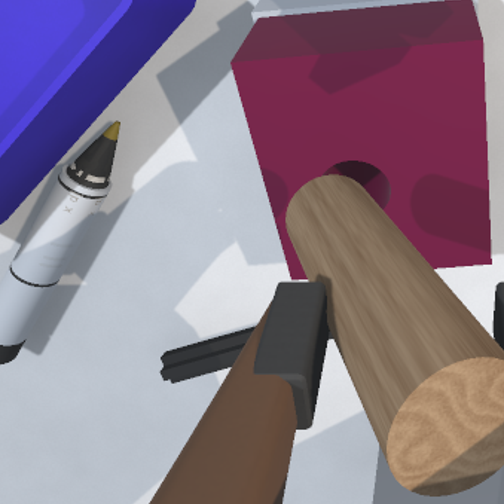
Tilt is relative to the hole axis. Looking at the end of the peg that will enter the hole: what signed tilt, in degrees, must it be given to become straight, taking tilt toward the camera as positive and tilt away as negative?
18°
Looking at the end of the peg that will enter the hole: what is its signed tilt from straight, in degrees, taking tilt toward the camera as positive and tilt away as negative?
-18°
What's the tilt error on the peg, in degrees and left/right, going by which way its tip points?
18° left
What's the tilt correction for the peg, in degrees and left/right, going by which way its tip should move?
18° right
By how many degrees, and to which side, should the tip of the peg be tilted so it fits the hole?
18° to the right
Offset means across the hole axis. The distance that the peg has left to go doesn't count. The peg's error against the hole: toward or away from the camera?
Toward
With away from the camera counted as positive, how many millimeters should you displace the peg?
19.5 mm
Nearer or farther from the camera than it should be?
nearer
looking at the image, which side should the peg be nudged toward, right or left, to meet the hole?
right
